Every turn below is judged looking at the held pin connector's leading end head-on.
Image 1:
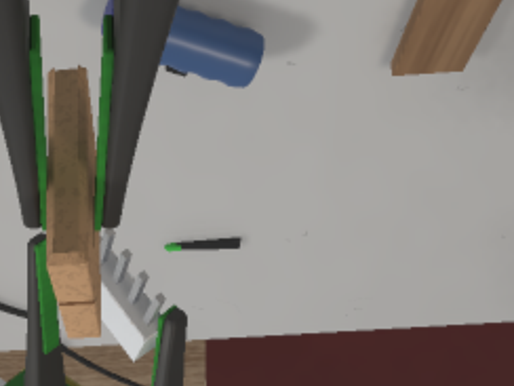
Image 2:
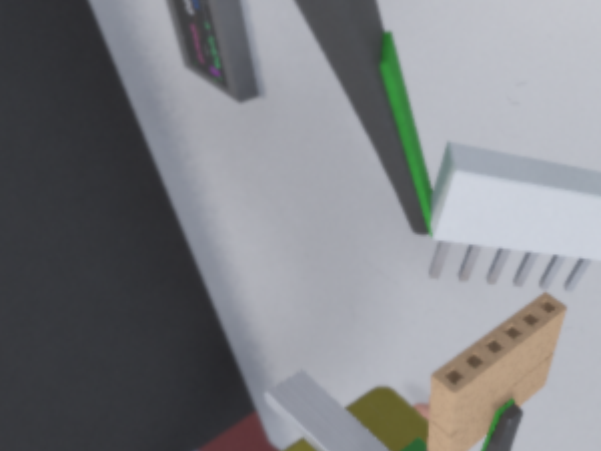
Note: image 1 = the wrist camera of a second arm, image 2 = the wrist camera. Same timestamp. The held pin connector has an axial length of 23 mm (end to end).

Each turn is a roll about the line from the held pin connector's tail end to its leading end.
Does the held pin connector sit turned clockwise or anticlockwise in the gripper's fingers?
clockwise
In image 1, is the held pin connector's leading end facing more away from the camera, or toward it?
toward
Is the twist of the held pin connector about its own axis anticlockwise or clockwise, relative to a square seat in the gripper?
clockwise
